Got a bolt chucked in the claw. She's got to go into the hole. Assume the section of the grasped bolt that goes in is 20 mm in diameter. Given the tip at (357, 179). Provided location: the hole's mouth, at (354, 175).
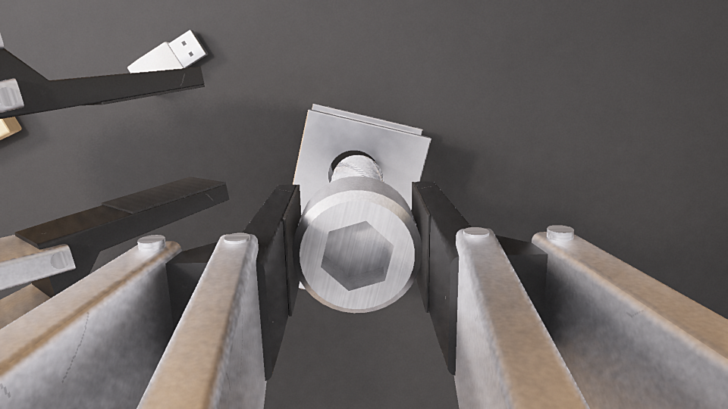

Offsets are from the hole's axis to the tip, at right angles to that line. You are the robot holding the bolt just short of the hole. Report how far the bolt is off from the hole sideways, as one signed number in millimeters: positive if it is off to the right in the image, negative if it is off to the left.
+1.4 mm
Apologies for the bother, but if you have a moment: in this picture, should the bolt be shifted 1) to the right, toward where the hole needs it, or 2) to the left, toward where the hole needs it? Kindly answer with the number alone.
2
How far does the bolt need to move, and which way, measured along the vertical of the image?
0.7 mm toward the top
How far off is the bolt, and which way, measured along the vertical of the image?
0.7 mm toward the bottom
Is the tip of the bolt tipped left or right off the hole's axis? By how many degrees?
right, 1°
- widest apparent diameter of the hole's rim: 52 px
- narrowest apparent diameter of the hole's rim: 50 px
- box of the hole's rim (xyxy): [328, 150, 379, 200]
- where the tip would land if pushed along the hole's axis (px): (357, 177)
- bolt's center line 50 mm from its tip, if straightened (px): (359, 216)
